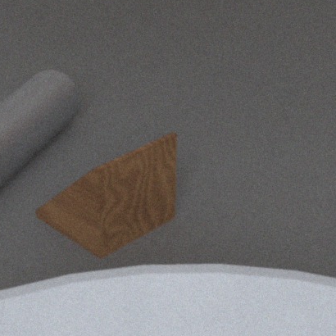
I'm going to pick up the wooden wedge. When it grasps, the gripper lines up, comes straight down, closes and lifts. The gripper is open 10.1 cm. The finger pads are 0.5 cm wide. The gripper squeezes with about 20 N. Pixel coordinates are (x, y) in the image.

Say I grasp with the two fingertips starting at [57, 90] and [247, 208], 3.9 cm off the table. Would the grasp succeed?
No.
